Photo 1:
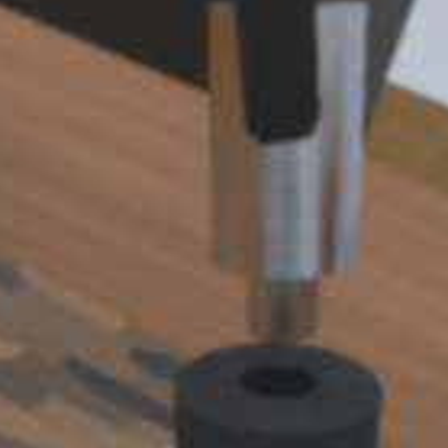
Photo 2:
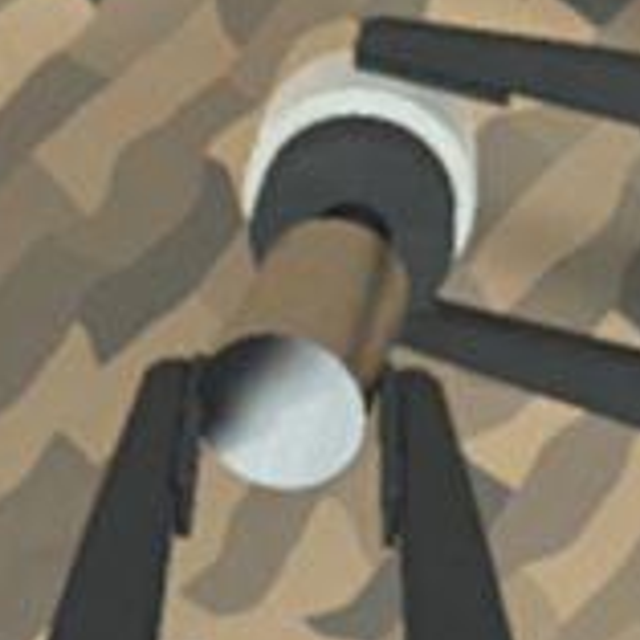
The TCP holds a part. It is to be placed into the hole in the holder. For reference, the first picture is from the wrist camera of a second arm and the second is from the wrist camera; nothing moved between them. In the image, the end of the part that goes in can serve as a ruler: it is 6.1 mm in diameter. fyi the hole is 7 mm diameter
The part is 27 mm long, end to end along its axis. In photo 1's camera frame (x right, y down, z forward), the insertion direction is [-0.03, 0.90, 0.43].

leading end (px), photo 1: (282, 332)
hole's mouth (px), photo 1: (278, 381)
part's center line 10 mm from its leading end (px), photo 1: (284, 216)
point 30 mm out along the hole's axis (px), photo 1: (293, 27)
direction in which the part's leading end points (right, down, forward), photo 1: [0.00, 0.94, 0.33]
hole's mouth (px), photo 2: (351, 238)
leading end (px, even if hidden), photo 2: (347, 258)
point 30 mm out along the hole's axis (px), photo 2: (322, 407)
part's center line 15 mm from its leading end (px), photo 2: (312, 336)
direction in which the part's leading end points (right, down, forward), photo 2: [0.24, -0.37, 0.90]
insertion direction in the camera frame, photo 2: [0.13, -0.38, 0.92]
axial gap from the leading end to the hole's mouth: 4.6 mm
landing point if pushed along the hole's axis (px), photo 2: (351, 236)
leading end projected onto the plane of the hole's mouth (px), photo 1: (280, 381)
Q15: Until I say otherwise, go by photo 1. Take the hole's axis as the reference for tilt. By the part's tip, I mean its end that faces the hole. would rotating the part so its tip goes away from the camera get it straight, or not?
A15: yes
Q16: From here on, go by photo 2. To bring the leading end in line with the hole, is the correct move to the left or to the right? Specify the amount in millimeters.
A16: 0.0 mm
